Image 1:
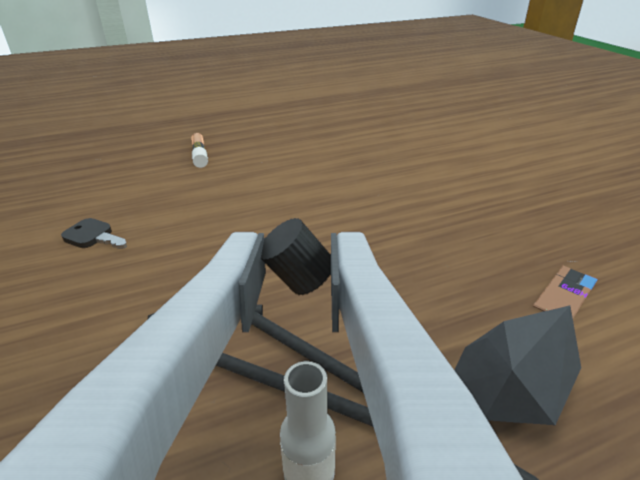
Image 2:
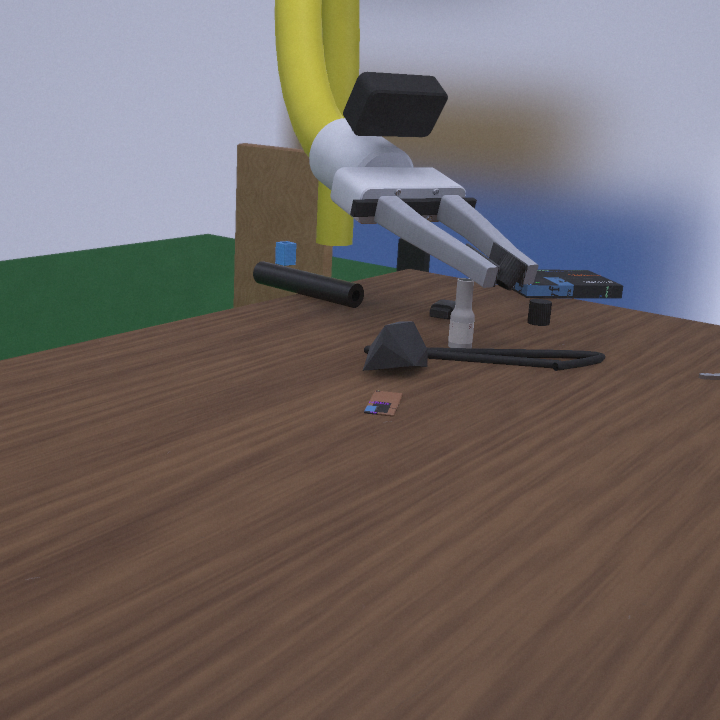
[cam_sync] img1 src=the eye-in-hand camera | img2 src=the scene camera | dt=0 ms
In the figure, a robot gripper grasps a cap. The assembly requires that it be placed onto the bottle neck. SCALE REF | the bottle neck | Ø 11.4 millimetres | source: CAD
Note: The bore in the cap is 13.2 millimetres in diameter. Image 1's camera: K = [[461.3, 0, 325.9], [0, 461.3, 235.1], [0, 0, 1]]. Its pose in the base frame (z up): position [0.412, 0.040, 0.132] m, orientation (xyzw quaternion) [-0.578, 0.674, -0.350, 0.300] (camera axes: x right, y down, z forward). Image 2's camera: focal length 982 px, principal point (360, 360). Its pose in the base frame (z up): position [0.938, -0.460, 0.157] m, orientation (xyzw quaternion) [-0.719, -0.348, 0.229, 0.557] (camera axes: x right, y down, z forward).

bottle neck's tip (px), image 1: (305, 378)
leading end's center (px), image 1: (313, 274)
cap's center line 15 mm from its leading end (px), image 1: (285, 243)
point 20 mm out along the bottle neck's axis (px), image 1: (303, 325)
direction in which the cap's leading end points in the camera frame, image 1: [0.57, 0.68, 0.47]
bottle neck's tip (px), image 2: (465, 279)
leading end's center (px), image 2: (500, 283)
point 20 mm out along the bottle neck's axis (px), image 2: (468, 250)
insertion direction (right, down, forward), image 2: [-0.06, 0.96, 0.28]
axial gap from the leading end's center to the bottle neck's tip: 5.1 mm
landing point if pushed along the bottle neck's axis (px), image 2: (499, 291)
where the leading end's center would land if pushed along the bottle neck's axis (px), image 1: (313, 286)
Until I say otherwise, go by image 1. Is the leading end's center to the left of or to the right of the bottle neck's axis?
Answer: right
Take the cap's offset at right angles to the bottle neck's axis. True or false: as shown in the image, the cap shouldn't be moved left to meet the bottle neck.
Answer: False
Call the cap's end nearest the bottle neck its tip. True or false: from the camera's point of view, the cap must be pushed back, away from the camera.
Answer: False
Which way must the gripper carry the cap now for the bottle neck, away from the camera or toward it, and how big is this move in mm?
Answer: Toward the camera, 36.8 mm.
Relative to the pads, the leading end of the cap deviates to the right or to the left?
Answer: right
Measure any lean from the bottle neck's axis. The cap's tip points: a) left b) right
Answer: b
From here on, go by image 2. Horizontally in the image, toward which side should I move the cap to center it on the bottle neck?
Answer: The left.
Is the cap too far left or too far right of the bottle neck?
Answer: right
